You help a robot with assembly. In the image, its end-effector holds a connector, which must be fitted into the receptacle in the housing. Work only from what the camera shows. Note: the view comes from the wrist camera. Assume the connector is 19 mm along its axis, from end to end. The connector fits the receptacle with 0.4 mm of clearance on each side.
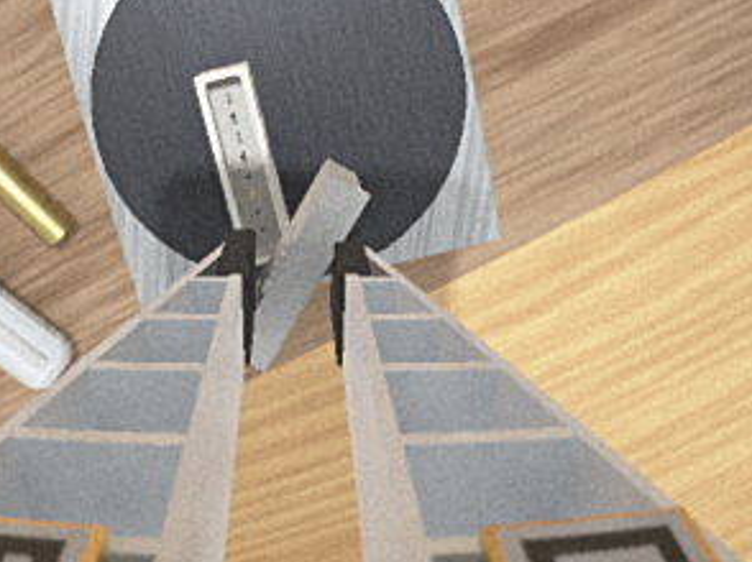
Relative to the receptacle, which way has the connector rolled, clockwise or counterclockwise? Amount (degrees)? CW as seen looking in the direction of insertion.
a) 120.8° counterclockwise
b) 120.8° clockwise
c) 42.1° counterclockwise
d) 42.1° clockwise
d

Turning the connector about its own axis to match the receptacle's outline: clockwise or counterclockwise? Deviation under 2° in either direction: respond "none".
counterclockwise

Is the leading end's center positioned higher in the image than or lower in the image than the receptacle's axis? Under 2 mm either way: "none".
lower

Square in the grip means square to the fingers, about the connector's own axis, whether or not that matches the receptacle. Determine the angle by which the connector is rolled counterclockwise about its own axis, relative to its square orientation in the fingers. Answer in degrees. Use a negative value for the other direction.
-28.5

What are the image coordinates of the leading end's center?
(296, 244)

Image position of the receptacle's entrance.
(245, 168)

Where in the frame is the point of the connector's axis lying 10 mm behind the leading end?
(296, 262)

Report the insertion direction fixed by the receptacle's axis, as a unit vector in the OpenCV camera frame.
[-0.04, -0.32, 0.95]

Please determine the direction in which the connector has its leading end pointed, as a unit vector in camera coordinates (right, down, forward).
[0.00, -0.36, 0.93]

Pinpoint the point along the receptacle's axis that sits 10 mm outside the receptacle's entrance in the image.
(243, 178)

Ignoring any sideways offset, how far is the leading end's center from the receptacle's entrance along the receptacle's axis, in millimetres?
Unclear from nearly end-on: probably 1 to 17 mm. A side view would help.

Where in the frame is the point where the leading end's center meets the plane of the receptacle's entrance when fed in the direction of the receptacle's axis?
(295, 239)
